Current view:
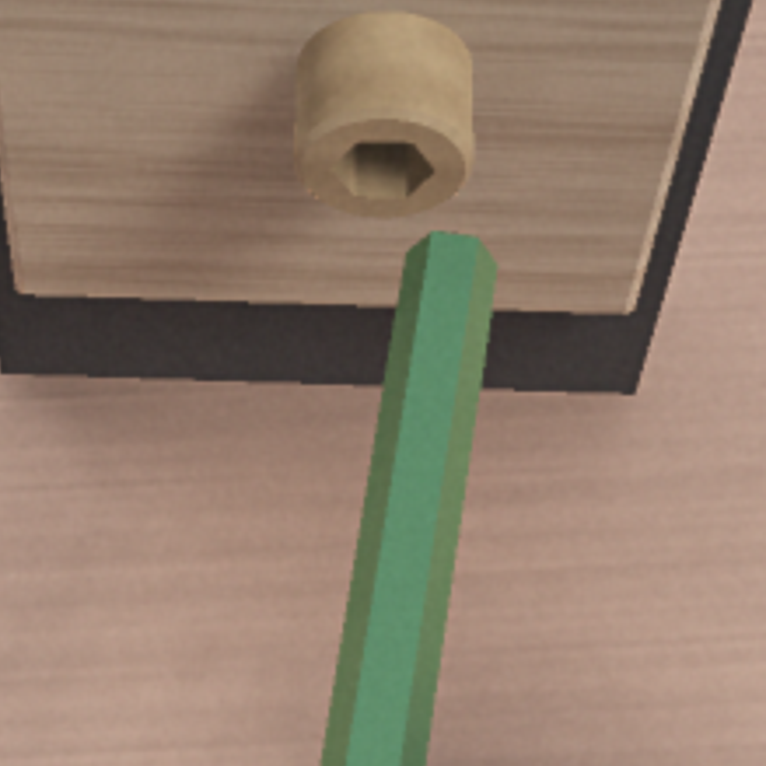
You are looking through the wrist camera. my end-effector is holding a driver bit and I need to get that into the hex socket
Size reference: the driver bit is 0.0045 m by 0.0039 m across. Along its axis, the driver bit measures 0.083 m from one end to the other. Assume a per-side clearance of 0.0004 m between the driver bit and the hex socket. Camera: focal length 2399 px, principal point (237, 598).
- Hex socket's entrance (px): (383, 169)
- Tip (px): (452, 253)
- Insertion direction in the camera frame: [0.03, -0.90, 0.44]
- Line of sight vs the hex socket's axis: 53°
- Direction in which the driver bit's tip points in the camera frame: [0.17, -0.87, 0.46]
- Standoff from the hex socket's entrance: 7.4 mm
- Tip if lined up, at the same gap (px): (382, 293)
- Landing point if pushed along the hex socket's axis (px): (451, 128)
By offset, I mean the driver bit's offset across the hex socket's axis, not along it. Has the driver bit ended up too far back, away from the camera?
No
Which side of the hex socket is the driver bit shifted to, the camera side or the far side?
The camera side, 3.3 mm.
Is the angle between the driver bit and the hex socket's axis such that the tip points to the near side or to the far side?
Far side
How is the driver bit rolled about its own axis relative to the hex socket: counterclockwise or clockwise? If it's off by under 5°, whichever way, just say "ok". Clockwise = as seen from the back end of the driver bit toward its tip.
ok
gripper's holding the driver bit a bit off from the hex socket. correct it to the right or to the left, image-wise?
to the left
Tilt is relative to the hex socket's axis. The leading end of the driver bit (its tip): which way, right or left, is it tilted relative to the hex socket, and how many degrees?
Right, 8°
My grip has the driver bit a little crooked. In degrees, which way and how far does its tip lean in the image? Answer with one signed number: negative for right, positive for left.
-8°
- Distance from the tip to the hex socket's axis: 4.7 mm
